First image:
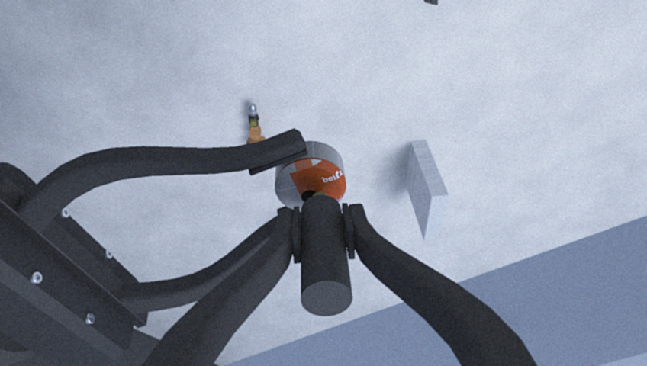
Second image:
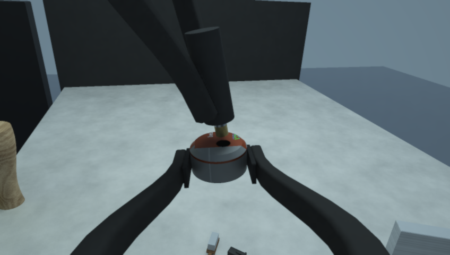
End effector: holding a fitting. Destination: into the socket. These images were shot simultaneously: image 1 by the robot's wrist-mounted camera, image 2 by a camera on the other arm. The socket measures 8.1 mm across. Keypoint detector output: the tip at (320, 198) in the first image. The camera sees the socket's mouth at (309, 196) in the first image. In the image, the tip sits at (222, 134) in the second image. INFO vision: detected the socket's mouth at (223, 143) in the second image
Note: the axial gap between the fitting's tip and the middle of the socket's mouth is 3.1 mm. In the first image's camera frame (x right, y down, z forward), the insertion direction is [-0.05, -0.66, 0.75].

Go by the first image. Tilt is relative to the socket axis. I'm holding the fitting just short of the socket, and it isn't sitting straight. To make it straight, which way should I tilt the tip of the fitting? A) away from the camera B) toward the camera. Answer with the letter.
B
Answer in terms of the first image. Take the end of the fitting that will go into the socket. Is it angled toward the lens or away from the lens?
Away from the lens
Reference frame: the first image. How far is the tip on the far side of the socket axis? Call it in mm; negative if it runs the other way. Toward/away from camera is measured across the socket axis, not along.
-2
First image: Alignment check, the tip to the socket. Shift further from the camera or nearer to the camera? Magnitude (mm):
2 mm further
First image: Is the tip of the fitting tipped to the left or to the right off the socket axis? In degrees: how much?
0 deg
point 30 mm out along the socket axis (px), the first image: (312, 248)
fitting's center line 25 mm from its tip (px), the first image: (322, 235)
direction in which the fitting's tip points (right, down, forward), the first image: [-0.04, -0.55, 0.83]
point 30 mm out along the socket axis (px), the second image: (220, 91)
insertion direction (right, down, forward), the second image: [0.04, 0.90, 0.44]
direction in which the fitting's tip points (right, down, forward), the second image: [0.17, 0.90, 0.41]
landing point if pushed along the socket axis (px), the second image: (222, 139)
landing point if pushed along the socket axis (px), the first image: (320, 193)
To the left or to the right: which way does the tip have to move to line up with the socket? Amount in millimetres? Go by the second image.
0 mm
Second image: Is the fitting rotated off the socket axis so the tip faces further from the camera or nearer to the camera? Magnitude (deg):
2 deg nearer
